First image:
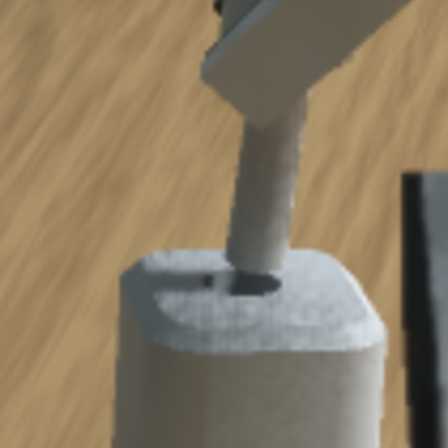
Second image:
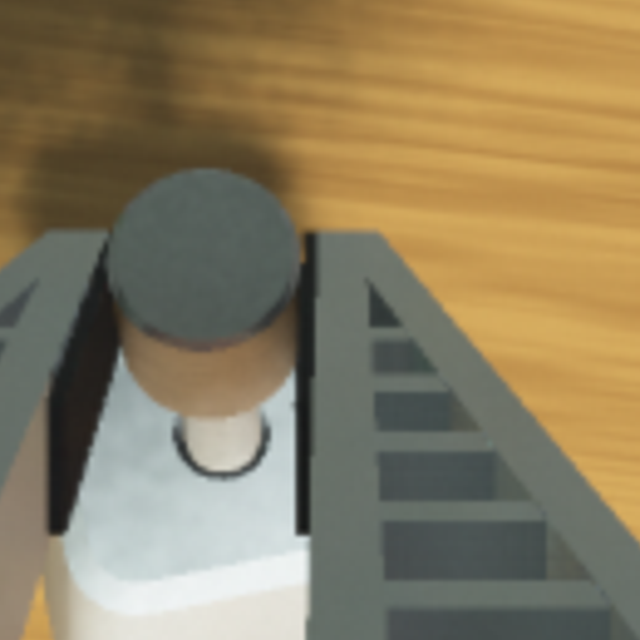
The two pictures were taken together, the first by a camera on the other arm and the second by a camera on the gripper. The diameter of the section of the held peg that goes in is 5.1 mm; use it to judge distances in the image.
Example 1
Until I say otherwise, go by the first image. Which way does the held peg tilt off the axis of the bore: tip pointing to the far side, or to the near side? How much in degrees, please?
Far side, 5°
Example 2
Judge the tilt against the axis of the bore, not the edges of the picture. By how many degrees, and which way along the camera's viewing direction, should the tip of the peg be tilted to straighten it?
5° toward the camera
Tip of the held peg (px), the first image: [254, 260]
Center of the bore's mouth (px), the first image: [241, 282]
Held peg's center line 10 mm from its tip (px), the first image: [270, 152]
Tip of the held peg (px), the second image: [223, 435]
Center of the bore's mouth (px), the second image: [221, 433]
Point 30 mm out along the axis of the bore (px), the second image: [246, 233]
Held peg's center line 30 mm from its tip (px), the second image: [204, 269]
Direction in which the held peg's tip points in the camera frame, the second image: [0.00, 0.47, 0.88]
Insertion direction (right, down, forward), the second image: [-0.08, 0.54, 0.84]
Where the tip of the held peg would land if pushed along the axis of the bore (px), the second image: [221, 447]
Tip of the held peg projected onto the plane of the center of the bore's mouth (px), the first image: [253, 282]
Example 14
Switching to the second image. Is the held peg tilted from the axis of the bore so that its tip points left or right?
Right
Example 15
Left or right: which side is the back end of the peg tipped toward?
Left
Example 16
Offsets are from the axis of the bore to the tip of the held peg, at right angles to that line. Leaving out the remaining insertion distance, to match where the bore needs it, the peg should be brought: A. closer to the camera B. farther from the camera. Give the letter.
B
